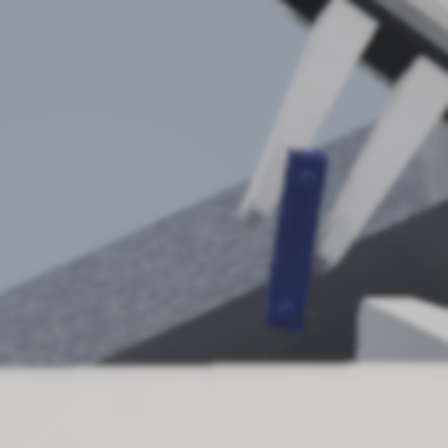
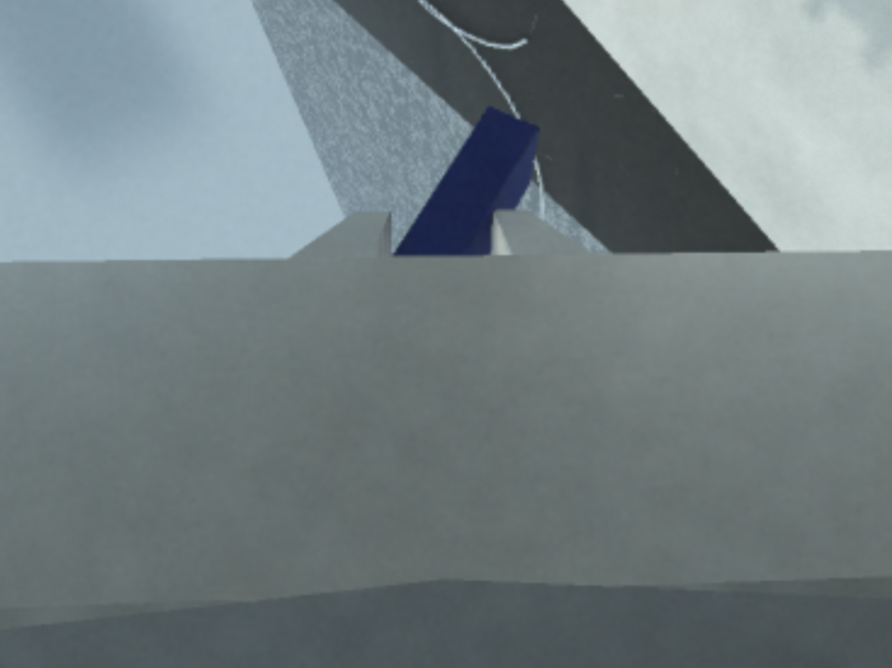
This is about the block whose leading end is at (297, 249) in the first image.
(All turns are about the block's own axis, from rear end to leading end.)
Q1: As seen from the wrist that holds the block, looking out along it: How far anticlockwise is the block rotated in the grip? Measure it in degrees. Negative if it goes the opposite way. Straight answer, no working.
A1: -29
